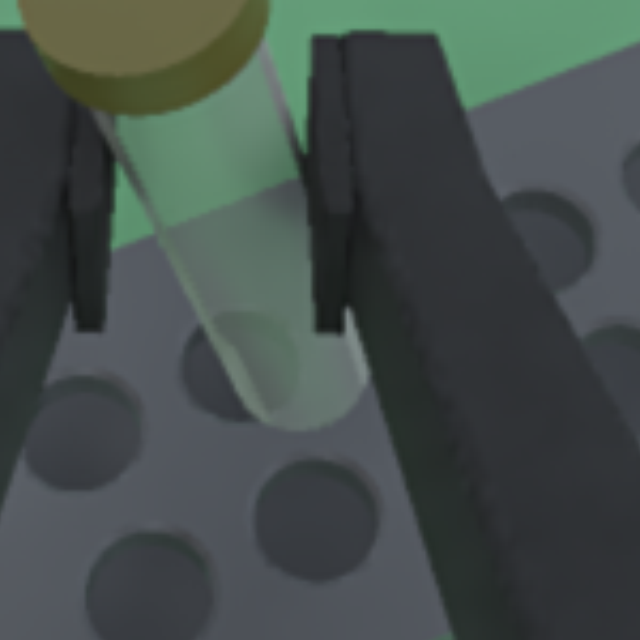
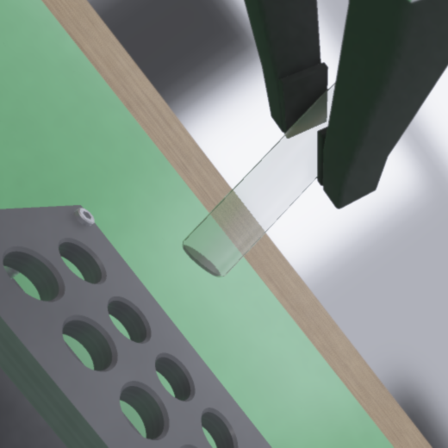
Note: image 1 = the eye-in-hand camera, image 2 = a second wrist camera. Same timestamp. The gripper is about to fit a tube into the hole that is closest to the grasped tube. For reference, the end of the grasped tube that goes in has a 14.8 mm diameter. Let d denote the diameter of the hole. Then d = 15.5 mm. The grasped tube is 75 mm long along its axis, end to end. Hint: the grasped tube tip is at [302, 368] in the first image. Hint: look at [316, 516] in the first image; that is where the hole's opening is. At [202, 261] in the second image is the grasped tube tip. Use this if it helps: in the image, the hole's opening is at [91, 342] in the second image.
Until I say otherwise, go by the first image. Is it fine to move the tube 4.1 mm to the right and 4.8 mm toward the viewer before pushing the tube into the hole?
Not yet. Tilt the tube's tail end 12° to the right and 3° away from the viewer, pivoting on its tip. Then make that move, and slide it straight in.
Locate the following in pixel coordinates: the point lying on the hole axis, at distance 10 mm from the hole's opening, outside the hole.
[321, 489]
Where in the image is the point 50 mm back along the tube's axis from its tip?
[207, 141]
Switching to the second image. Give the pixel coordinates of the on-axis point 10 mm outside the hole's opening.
[123, 319]
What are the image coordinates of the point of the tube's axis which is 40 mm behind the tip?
[302, 155]
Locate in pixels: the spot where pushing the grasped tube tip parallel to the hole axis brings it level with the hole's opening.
[101, 333]
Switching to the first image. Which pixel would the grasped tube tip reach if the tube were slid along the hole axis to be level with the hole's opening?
[289, 473]
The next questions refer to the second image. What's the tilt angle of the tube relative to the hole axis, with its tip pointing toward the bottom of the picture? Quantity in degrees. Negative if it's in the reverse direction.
+11
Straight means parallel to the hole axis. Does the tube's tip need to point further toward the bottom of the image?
No
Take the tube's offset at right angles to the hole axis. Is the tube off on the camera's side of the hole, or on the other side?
the other side
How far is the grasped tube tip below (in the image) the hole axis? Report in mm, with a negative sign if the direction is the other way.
-0.4
